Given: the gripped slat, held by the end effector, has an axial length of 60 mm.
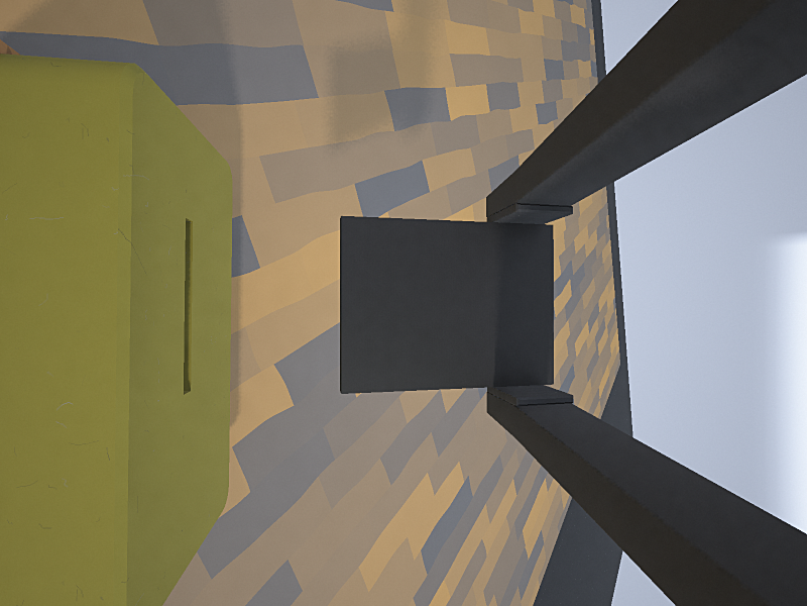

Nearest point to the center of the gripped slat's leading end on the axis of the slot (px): (341, 307)

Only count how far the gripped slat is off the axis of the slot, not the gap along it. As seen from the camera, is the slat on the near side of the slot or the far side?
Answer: near

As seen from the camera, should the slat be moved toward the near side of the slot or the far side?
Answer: far
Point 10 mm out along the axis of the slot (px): (226, 306)

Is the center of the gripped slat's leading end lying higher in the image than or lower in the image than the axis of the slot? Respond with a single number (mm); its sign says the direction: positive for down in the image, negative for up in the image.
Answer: -1
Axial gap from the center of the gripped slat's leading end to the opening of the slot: 41 mm
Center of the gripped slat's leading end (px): (340, 304)
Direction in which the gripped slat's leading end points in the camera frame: [-0.98, 0.00, -0.21]

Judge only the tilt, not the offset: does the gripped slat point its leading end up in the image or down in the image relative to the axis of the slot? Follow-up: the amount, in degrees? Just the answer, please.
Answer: Down, 1°
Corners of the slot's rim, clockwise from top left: (185, 217), (192, 221), (190, 390), (183, 394)

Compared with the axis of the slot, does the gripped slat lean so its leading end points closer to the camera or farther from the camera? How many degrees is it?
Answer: Closer, 6°

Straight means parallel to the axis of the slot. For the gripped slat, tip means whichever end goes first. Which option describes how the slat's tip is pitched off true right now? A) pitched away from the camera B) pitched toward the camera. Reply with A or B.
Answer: B
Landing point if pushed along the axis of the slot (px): (170, 302)
